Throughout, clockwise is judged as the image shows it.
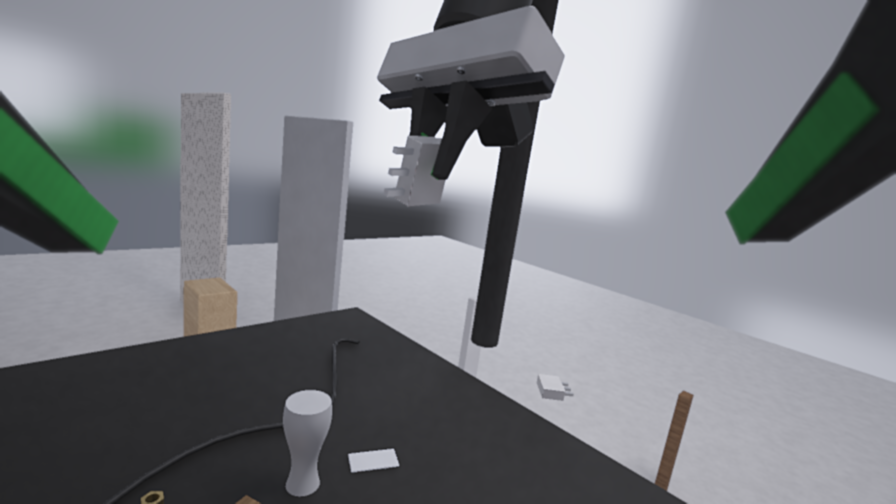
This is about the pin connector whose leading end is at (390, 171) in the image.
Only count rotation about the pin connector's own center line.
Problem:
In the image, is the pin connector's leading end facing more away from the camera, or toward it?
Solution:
Toward
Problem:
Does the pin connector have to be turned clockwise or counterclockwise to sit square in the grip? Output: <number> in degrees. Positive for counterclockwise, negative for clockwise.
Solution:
+19
